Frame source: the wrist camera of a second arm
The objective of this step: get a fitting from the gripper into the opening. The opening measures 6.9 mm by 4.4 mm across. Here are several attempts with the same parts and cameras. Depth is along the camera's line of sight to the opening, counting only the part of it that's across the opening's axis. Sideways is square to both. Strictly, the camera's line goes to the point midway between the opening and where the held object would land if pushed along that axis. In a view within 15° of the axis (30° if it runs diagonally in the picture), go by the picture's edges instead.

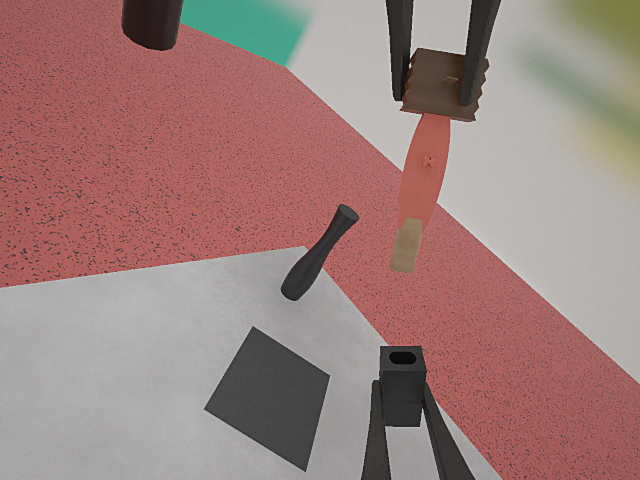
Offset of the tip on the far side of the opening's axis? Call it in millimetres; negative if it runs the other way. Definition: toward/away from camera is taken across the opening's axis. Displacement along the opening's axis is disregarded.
7.7

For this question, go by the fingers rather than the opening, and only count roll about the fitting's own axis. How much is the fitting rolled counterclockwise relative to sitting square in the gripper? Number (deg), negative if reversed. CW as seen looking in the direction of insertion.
31
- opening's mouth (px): (402, 357)
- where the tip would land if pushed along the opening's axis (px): (396, 335)

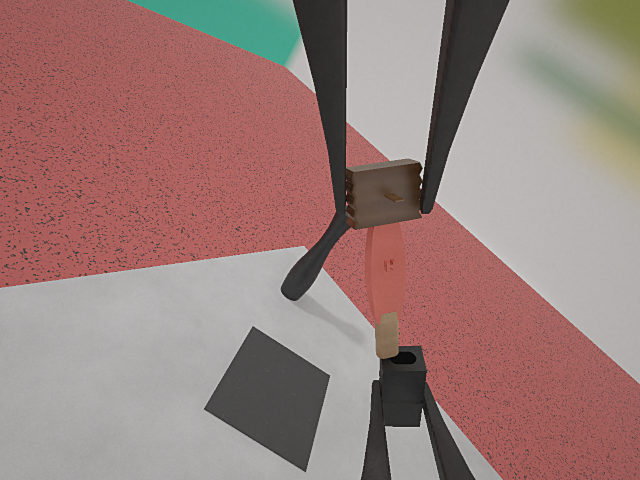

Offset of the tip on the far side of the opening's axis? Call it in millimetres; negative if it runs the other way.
0.5

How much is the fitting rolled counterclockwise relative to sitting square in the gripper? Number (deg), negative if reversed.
18
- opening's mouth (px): (402, 357)
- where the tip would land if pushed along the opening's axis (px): (387, 354)

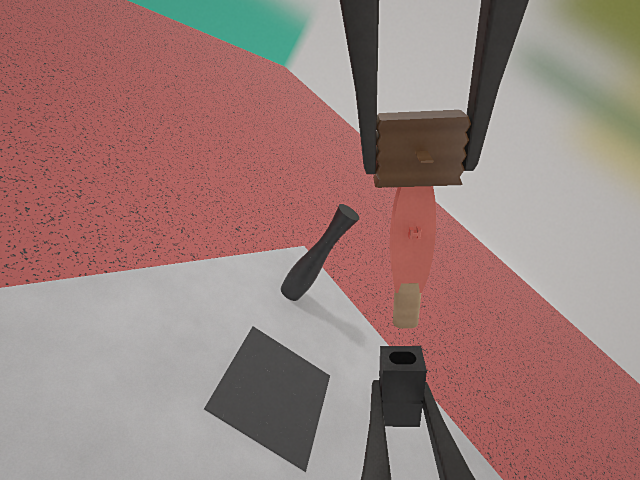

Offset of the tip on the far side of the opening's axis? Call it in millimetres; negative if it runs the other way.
0.0

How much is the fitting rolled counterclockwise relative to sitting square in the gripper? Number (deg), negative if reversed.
0
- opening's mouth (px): (402, 357)
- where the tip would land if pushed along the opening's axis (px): (402, 357)

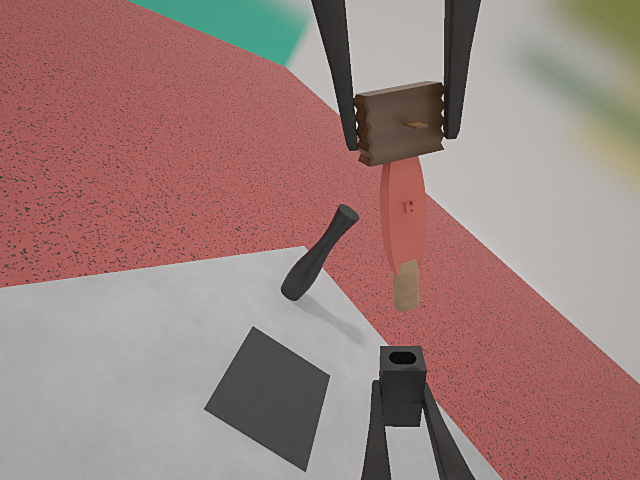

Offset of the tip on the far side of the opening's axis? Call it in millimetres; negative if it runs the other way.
1.6

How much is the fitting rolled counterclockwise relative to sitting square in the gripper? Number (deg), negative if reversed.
22
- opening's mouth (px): (402, 357)
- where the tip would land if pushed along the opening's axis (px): (403, 353)

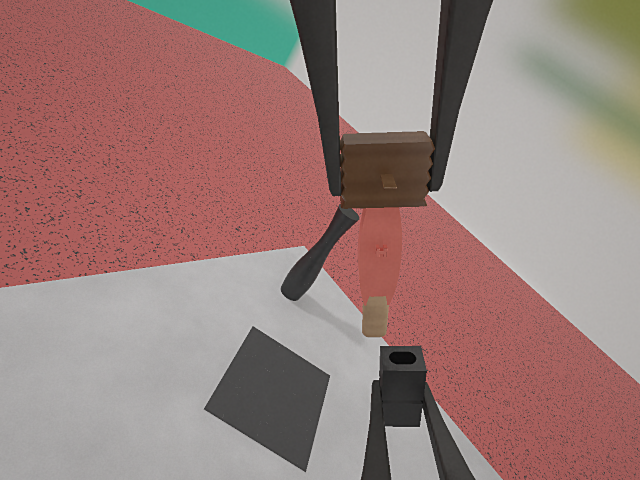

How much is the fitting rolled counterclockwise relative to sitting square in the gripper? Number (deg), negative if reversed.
0
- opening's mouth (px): (402, 357)
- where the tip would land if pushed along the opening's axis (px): (373, 357)

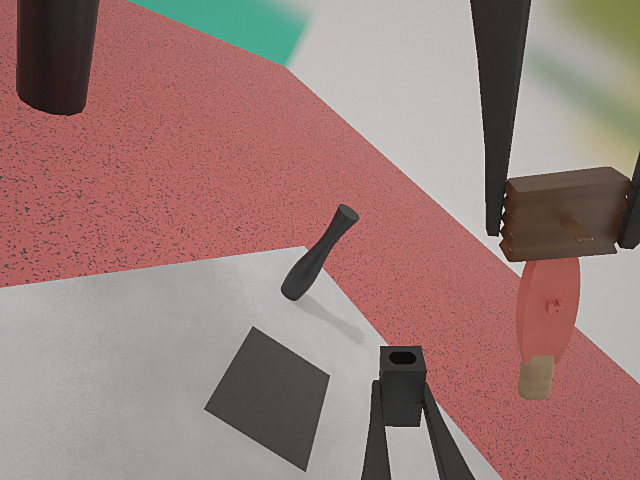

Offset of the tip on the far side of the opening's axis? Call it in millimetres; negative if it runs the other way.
-3.6

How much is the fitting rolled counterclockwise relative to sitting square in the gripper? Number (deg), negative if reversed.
17
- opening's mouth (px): (402, 357)
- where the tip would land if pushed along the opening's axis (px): (527, 408)

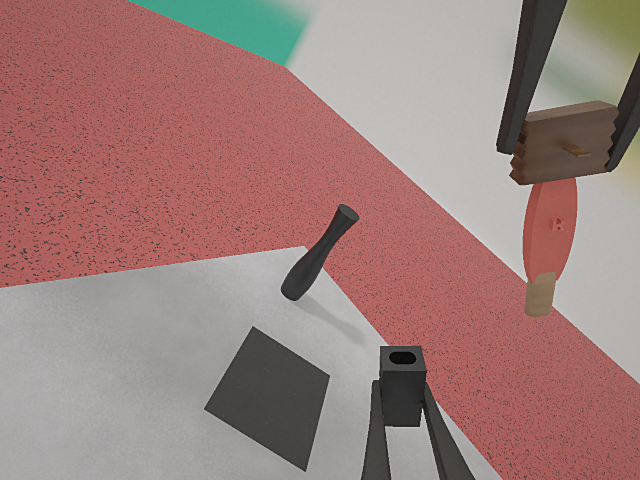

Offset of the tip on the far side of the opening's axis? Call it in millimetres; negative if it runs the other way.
17.1

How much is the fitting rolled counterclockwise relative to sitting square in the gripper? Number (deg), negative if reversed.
1
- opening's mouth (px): (402, 357)
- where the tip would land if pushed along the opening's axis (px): (527, 343)

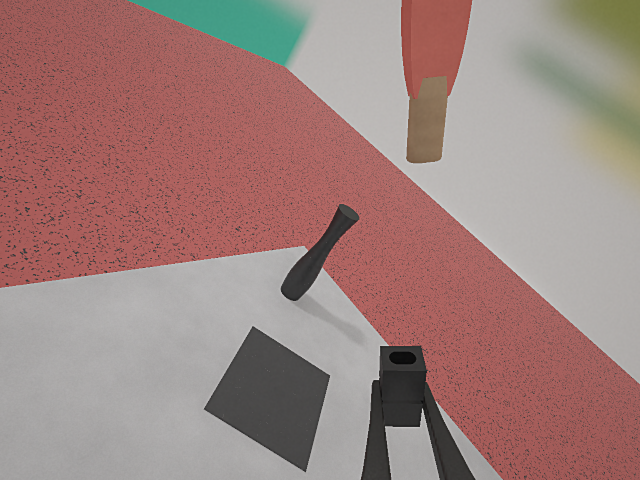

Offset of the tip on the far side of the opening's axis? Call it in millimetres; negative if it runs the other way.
-5.9
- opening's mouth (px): (402, 357)
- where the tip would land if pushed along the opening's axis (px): (405, 376)
